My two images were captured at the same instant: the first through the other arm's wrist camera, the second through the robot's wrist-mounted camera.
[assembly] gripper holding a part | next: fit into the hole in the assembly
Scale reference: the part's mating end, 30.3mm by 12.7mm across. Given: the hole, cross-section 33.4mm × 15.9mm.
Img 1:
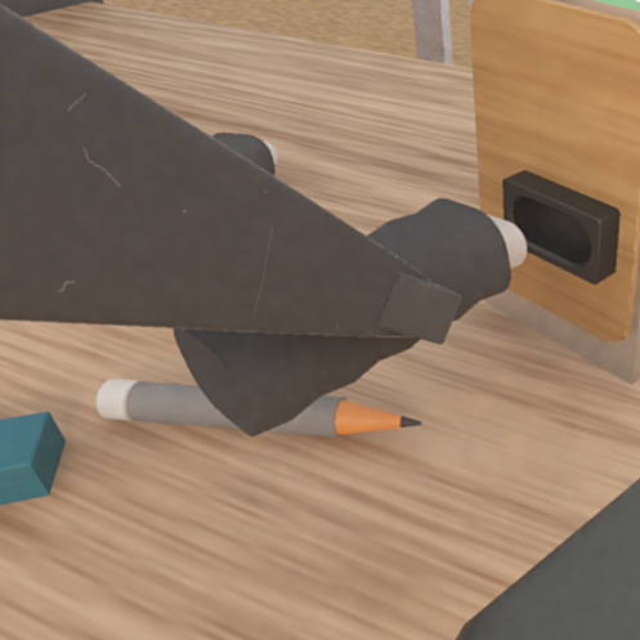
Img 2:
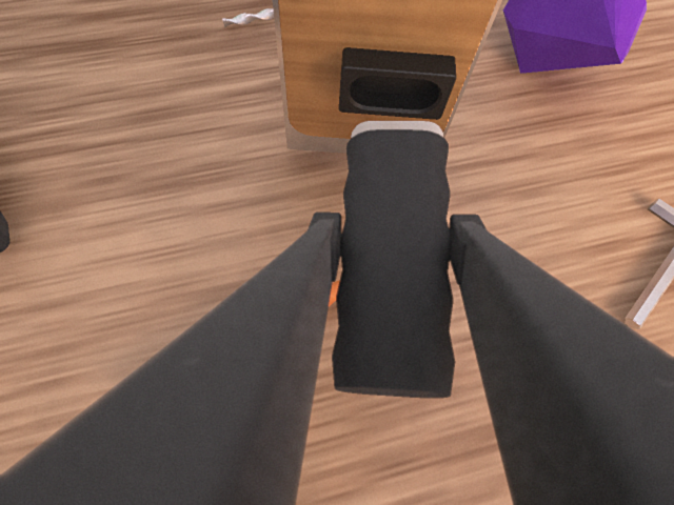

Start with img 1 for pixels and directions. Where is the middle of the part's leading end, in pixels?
(491, 234)
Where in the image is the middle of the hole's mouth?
(548, 231)
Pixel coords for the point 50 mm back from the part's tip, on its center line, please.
(343, 312)
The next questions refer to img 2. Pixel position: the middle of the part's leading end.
(396, 132)
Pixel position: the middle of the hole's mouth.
(394, 95)
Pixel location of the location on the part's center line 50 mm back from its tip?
(394, 274)
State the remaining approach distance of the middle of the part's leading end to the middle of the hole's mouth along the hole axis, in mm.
24 mm
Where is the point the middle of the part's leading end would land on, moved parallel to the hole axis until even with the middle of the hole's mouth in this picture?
(397, 77)
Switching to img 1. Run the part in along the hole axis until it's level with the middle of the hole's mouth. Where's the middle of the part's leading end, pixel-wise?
(547, 205)
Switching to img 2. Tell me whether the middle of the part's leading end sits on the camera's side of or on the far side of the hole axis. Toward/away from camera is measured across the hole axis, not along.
Camera's side
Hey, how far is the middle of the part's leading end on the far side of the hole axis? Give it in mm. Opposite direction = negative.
-9
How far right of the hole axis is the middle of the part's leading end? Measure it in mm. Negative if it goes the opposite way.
1
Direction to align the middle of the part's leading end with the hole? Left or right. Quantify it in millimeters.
Left, 1 mm
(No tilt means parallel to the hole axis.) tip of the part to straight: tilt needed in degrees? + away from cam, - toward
+2°
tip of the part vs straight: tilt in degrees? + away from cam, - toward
-2°
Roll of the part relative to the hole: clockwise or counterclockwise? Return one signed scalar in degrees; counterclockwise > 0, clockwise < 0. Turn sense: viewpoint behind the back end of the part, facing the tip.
7
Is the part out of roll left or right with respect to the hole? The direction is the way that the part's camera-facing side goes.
Left
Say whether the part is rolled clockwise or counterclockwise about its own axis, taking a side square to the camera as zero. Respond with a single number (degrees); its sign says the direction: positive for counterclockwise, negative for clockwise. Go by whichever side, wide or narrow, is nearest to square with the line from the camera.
-2
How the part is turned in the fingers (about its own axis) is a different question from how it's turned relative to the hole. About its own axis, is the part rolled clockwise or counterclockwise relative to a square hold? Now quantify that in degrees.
0 degrees
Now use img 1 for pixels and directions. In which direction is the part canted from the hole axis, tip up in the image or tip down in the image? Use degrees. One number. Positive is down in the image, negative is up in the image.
-1
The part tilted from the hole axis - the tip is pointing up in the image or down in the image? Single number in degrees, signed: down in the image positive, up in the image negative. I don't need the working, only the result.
-1
